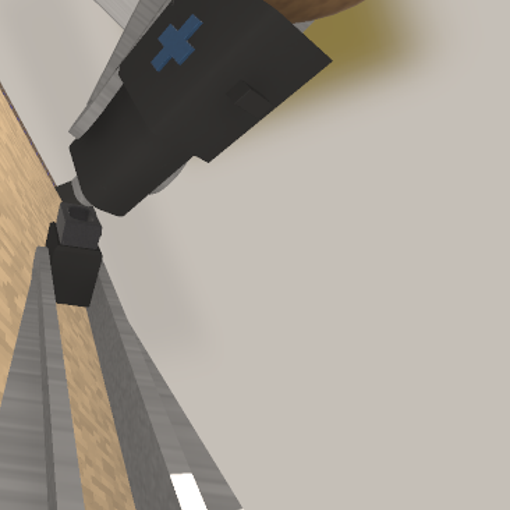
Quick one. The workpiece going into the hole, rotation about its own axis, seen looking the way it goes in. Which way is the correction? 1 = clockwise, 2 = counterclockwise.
1

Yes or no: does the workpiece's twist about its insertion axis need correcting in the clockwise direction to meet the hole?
Yes

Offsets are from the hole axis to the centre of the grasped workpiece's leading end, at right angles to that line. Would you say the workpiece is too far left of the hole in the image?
Yes

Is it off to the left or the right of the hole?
left

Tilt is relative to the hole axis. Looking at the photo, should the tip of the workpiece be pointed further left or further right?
It should be pointed further right.

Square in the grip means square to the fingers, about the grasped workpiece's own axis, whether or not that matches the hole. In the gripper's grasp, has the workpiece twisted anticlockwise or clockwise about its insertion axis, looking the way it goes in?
Anticlockwise

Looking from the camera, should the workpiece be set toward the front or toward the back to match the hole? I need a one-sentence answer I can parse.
It should be set toward the back.

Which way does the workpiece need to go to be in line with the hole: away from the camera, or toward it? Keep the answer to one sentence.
It needs to go away from the camera.

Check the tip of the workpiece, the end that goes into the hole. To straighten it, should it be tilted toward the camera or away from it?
Toward the camera
